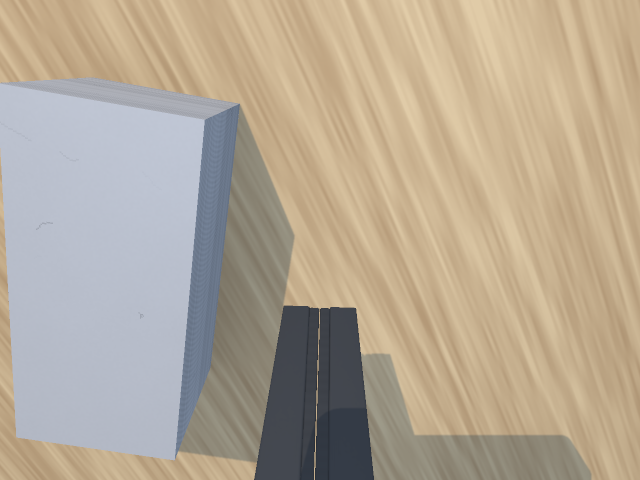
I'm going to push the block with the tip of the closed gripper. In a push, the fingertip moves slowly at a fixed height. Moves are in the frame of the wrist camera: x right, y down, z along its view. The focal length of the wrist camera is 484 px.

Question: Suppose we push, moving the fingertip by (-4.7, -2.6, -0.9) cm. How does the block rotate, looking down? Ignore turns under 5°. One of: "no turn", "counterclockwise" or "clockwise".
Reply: counterclockwise

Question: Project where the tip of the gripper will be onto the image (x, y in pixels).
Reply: (98, 213)

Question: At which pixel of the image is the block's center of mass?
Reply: (132, 263)

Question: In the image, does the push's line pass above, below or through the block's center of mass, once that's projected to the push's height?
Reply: Above it

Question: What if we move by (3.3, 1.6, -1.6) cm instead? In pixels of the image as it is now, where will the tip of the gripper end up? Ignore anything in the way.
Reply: (486, 424)

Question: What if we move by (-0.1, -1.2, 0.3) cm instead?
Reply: (313, 276)
